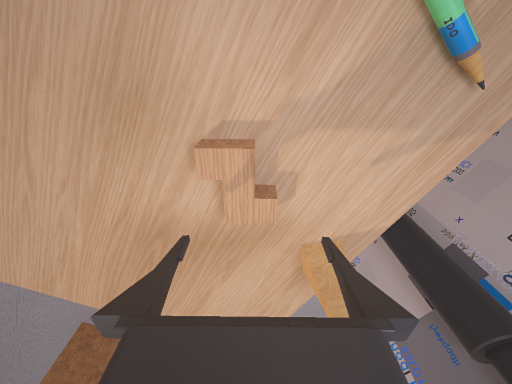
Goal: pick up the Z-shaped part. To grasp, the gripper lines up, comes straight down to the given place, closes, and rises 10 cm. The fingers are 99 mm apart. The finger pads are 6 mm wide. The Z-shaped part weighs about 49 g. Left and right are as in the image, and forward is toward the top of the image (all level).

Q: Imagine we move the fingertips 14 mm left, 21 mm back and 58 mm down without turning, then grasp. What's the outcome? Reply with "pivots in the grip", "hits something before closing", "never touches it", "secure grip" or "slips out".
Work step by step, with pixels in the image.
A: Open fingertips: (195, 215) and (290, 216)
Their height above the table: 5 mm
Way in: clear.
Between the pads: nothing. They close 4 mm to the side of it.
Answer: never touches it
